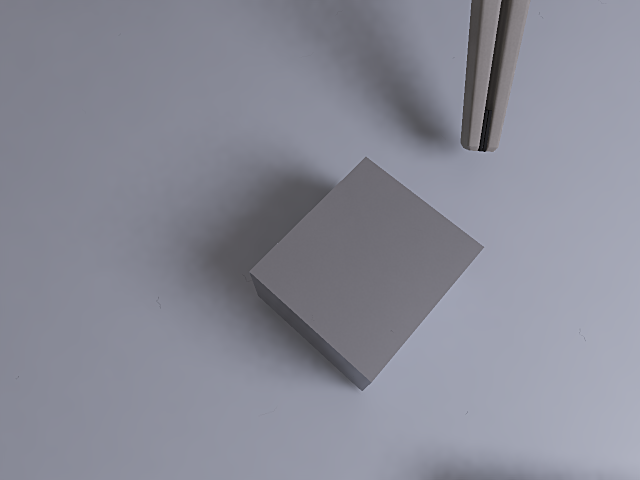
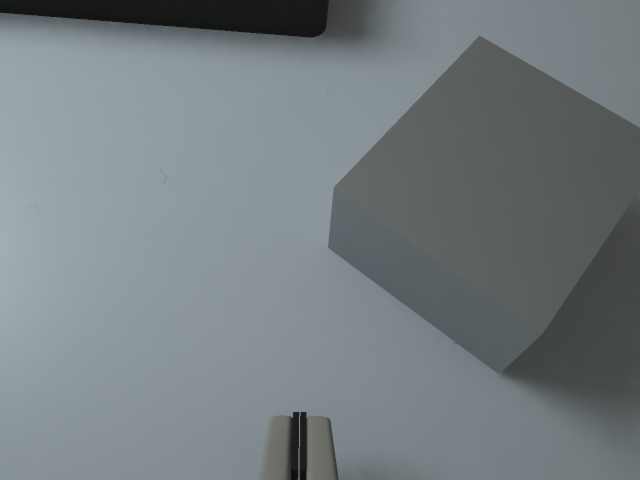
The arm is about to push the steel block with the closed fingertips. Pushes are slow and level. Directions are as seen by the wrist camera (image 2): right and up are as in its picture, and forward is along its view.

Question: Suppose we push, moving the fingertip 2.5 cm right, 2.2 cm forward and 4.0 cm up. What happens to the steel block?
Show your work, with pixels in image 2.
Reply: The push goes from (299, 435) to (409, 236).
In image 2, it goes mostly up.
The center of mass is at (488, 199). Projected to the push's height, it's at (486, 203).
The push's line passes left of the center of mass.
Pushing up, left of the center of mass, turns it clockwise.
Answer: It slides, and turns clockwise by about 5° (seen from above).

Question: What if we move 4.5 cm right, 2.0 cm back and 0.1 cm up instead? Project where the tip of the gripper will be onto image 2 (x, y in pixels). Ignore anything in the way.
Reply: (561, 464)

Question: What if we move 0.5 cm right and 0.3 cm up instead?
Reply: (324, 418)
